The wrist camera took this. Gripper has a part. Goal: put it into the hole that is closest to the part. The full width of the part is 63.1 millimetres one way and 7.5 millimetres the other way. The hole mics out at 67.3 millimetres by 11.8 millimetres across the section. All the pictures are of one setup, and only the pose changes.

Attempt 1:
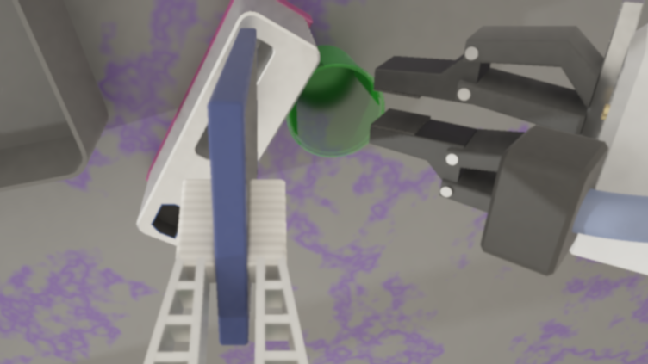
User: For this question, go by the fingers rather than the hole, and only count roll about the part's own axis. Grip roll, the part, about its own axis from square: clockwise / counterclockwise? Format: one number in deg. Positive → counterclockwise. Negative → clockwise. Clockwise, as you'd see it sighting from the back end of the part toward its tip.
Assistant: 0.0
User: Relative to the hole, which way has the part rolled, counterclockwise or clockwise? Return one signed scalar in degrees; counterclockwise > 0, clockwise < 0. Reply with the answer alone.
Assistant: 28.6
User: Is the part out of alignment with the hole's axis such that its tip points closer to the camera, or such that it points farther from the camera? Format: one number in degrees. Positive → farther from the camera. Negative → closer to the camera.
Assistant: 8.6
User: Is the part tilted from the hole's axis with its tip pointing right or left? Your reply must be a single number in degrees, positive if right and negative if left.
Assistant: 2.9

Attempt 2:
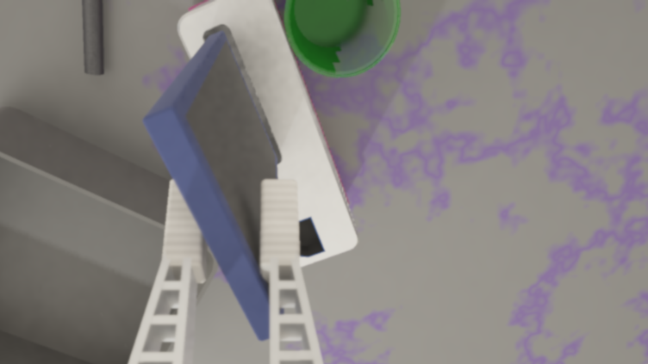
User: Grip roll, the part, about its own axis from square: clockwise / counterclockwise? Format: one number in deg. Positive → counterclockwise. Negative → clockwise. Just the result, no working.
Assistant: 22.3
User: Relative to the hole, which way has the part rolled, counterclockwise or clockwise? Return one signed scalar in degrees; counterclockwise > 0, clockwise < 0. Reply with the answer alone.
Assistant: 0.0
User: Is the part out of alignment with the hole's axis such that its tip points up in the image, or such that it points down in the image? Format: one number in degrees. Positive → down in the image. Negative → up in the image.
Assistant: 0.0
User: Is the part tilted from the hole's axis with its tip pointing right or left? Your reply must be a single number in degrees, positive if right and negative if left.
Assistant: -0.1

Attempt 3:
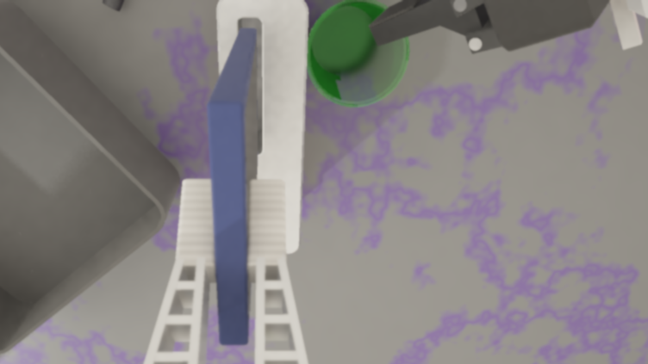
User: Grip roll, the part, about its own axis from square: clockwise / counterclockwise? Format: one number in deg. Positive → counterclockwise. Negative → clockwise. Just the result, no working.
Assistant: 0.0
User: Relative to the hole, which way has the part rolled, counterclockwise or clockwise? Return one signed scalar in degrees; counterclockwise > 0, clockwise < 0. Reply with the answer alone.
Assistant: 0.0
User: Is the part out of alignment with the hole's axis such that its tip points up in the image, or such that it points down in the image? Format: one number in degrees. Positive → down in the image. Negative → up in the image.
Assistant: 0.0
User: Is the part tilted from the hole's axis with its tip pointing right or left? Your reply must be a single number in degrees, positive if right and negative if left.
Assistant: 0.0

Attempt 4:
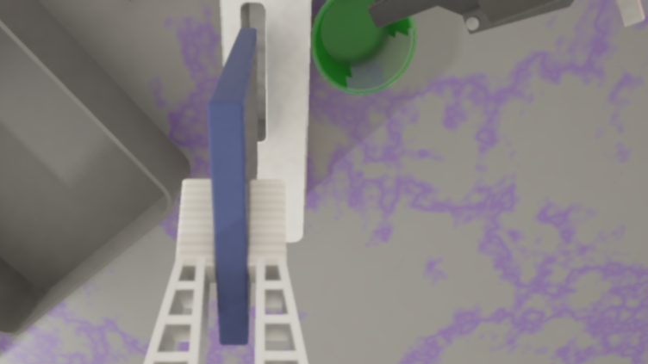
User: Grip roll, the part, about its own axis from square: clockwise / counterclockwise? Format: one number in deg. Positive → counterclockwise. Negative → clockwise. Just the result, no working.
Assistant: 0.0
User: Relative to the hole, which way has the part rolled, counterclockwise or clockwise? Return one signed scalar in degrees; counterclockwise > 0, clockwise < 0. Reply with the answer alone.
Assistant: -0.5
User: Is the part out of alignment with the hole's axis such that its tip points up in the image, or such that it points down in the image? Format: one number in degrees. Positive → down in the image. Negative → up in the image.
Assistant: -0.2
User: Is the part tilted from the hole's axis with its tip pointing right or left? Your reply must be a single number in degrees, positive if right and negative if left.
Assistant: -3.4

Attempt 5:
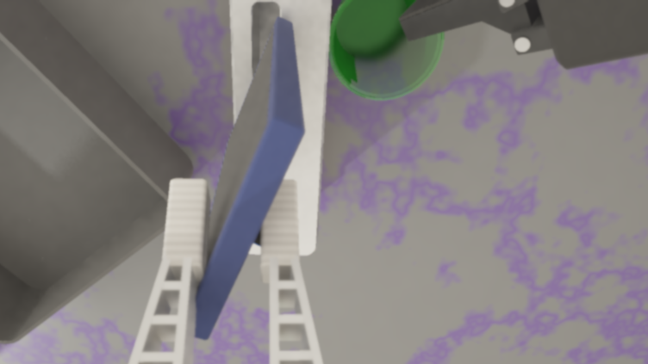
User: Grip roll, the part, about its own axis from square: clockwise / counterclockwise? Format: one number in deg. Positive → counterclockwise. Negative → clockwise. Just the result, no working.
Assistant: -22.2
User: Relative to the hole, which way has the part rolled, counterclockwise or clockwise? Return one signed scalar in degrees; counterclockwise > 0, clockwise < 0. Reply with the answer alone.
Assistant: -22.3
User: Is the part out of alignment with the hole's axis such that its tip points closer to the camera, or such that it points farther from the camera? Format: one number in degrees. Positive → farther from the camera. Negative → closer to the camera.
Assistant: 0.8
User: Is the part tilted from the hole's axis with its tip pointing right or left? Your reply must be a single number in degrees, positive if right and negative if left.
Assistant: -1.6

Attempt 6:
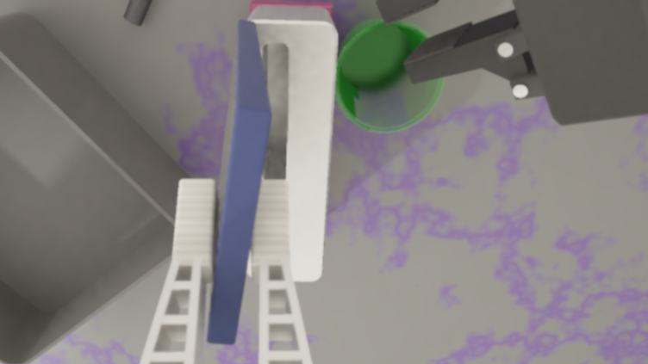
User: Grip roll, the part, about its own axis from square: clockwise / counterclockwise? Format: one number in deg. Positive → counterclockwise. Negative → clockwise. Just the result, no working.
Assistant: -8.7
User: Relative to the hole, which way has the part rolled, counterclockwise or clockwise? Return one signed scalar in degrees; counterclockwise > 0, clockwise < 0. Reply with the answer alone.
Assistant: -8.8
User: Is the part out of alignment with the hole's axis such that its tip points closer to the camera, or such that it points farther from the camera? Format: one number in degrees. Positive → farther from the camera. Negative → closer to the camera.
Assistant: 1.8
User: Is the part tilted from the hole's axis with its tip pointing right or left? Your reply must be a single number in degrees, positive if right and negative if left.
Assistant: -5.2

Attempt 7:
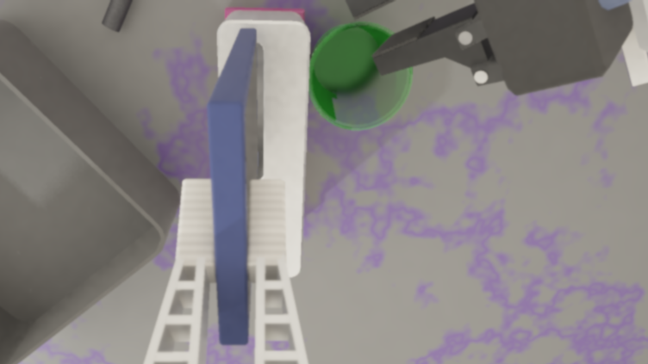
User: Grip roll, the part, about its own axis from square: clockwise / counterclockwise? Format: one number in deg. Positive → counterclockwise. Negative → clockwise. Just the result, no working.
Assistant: 0.0
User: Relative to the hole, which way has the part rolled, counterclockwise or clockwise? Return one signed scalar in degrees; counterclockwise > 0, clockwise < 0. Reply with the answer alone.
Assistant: 0.0
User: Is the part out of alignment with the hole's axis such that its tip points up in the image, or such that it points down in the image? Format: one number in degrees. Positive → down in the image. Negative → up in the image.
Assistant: -0.2
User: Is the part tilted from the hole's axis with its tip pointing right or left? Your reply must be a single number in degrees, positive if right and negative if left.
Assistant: -0.2

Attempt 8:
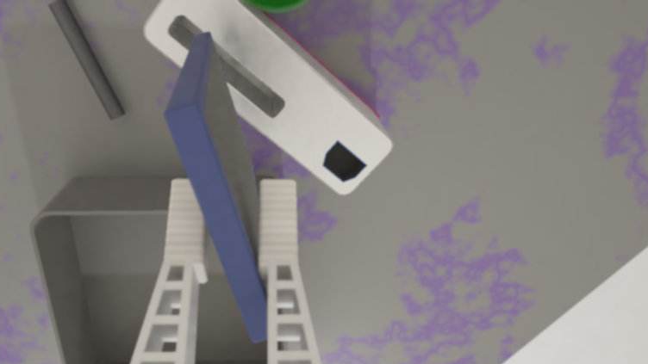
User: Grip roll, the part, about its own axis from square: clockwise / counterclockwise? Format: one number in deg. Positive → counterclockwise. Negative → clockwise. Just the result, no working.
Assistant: 16.2
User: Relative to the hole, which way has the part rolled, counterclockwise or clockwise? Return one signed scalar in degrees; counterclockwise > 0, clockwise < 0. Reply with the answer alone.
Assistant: -34.5
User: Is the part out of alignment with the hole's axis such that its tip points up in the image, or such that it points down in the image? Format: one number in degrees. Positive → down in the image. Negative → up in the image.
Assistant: 0.5
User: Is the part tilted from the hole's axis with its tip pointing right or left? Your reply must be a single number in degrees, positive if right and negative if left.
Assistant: -4.6
